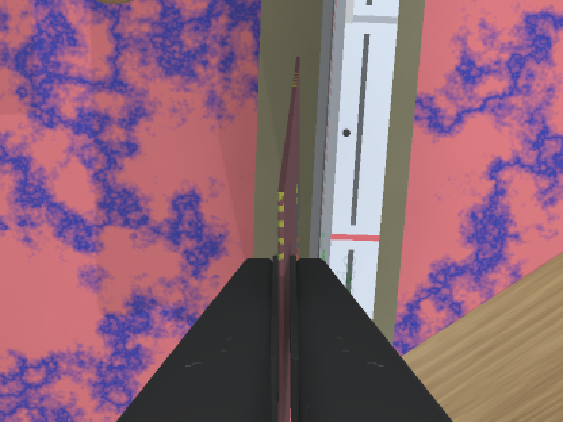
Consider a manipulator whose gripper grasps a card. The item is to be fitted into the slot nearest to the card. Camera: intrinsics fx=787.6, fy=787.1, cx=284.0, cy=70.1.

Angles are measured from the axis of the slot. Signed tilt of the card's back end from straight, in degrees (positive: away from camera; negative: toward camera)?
-3°
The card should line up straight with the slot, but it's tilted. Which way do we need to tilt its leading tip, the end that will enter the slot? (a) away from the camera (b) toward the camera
b
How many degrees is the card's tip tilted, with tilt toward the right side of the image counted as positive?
3°
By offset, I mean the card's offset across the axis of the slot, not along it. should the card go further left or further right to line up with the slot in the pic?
further right
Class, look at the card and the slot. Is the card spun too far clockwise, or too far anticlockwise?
anticlockwise
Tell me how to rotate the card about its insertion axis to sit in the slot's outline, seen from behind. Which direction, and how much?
Clockwise, 2 degrees
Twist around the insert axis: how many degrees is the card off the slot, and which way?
2°, counterclockwise
